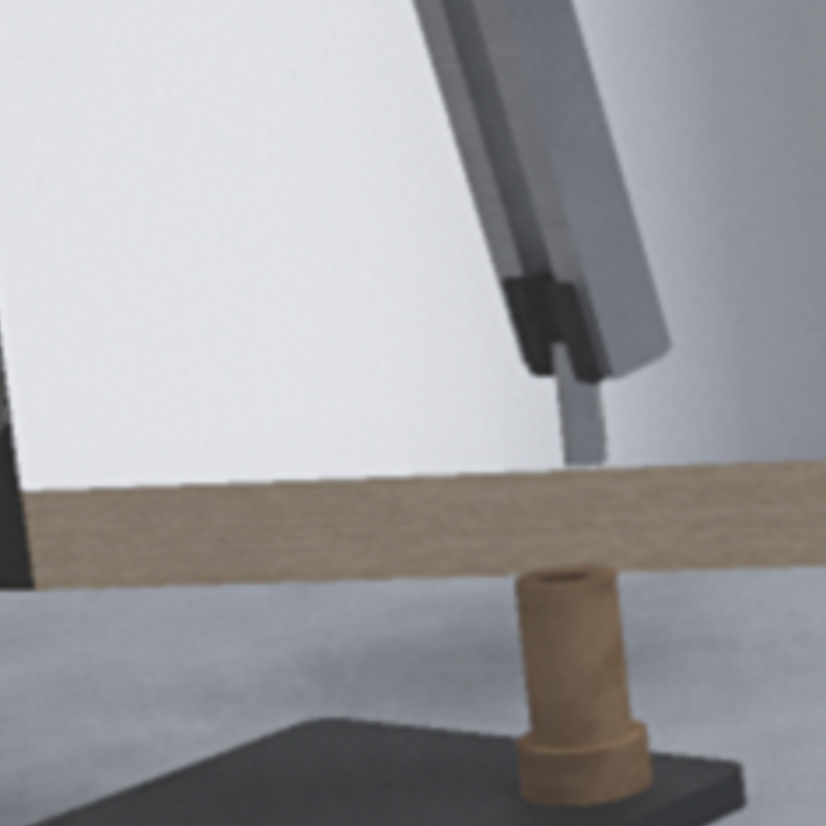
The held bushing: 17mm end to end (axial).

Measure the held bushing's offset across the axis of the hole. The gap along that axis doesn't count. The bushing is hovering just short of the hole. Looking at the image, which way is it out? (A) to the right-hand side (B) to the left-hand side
A
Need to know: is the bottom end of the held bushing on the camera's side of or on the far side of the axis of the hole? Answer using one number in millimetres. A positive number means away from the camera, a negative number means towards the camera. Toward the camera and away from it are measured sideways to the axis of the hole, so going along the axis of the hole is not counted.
-3.2
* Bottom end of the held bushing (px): [586, 462]
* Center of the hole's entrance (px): [565, 576]
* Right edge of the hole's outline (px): [589, 573]
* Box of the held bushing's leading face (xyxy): [564, 457, 609, 467]
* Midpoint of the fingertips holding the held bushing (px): [598, 363]
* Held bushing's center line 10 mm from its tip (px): [578, 389]
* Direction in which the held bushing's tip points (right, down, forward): [0.08, 0.98, 0.20]
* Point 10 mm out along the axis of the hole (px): [557, 504]
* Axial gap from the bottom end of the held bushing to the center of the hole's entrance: 16.0 mm
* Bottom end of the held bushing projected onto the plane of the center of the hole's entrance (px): [598, 577]
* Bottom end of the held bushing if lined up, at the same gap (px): [553, 461]
